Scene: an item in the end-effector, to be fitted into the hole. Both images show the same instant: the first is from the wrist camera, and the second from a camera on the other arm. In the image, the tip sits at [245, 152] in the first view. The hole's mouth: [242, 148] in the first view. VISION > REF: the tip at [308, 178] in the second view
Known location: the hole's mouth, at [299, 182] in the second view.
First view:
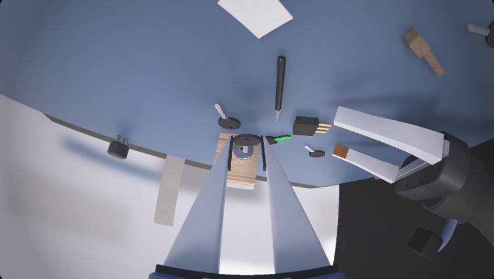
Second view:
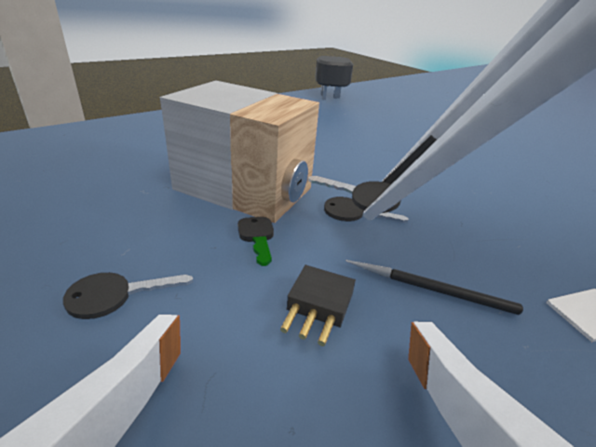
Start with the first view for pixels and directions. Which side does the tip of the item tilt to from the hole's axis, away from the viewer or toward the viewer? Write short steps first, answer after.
If it were straight, the item would be seen about 18° from end-on
It's seen about 16° from end-on
Its tail end leans 18 - 16 = 2° toward the viewer, so its tip points away from the viewer
Final answer: Away
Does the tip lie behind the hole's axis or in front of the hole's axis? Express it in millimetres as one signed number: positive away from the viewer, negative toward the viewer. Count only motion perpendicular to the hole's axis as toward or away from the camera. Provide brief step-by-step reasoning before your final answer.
The first view: tip at [245, 152], hole at [242, 148]
The second view: tip at [308, 178], hole at [299, 182]
Let g be the gap along the axis, d the offset away from the first view's camera, and s the offset to the right in the first view
s ≈ 2.9 mm
In the first view it looks -3.9 mm out along the axis: 0.33 g + 0.94 d - 0.02 s = -3.9
In the second view it looks 4.7 mm out along the axis: 0.93 g + 0.23 d - 0.28 s = 4.7
Solving: g = 7.6 mm, d = -6.8 mm
Final answer: -6.8
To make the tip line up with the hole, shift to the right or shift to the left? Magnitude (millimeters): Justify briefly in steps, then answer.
Tip at [245, 152], hole at [242, 148]
Gap along the axis ≈ 7.6 mm
Pushed straight in, it lands at [245, 154]
Its miss has a component of 2.4 px to the right
Scale that way ≈ 0.83 px/mm
Offset = 2.4 / 0.83 = 2.9 mm
Final answer: 2.9 mm left
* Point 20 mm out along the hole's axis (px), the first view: [242, 142]
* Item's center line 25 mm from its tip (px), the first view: [246, 145]
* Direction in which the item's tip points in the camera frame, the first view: [-0.04, 0.34, 0.94]
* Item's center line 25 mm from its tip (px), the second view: [349, 189]
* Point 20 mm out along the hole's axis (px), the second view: [330, 190]
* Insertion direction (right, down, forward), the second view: [-0.90, -0.30, 0.33]
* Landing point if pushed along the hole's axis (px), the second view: [297, 175]
